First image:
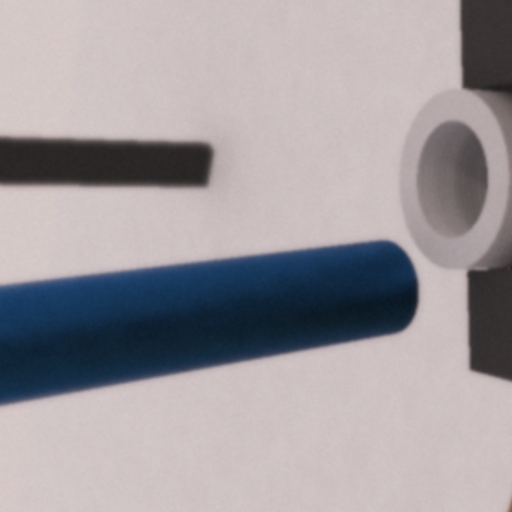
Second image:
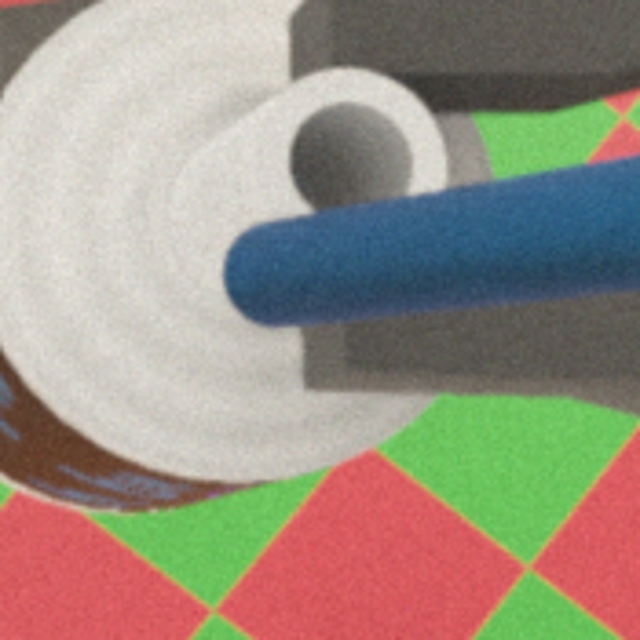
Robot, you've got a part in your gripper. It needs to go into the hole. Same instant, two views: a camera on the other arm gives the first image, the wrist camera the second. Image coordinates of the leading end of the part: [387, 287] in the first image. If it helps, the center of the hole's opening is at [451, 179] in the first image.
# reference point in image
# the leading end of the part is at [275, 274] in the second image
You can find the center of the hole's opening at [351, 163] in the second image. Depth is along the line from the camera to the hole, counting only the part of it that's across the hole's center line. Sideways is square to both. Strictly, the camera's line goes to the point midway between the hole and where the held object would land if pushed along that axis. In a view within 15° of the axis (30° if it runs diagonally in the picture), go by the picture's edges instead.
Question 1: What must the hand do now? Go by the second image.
Tilt the part's back end 7 degrees toward the top of the picture and 3 degrees toward the viewer, pivoting on its leading end. Shift the part 5.5 mm toward the top of the picture and 11.7 mm away from the viewer. Then push it straight in.
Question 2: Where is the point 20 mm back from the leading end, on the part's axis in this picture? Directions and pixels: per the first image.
[216, 312]
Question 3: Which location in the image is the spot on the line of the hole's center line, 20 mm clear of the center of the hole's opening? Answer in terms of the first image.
[266, 175]
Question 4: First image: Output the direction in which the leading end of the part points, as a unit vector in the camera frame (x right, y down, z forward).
[0.70, -0.10, 0.71]
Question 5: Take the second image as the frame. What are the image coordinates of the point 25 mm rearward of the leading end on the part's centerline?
[395, 257]
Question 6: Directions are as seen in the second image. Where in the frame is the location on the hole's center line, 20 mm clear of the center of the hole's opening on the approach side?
[422, 122]
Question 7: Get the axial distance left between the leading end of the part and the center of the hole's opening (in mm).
2.2
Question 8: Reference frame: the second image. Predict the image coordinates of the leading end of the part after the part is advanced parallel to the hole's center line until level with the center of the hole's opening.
[268, 277]
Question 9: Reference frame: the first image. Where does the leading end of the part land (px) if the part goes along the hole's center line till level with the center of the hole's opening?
[405, 286]
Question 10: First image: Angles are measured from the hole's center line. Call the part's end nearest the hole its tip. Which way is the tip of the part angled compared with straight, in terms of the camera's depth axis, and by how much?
Away from the camera, 6°
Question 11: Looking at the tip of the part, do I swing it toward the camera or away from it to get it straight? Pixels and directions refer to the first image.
Toward
